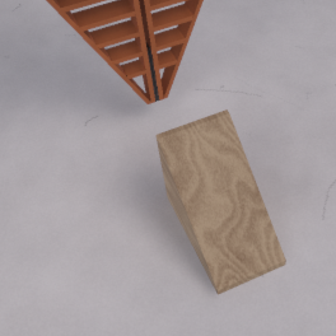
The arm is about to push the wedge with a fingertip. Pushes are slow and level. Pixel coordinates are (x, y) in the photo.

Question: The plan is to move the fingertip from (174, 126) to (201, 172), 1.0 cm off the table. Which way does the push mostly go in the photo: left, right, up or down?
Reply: down

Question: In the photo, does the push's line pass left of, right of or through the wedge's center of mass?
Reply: Through it

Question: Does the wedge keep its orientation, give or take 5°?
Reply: Yes
